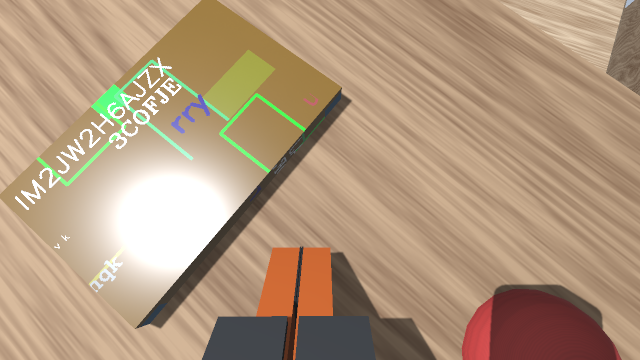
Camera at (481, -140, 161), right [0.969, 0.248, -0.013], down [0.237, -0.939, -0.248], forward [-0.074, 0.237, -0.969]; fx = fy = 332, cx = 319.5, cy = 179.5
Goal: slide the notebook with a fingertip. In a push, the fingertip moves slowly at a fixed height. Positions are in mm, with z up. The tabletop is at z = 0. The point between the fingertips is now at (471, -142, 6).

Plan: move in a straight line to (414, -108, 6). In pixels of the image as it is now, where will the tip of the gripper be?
(207, 164)

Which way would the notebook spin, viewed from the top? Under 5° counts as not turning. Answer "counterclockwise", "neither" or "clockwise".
neither
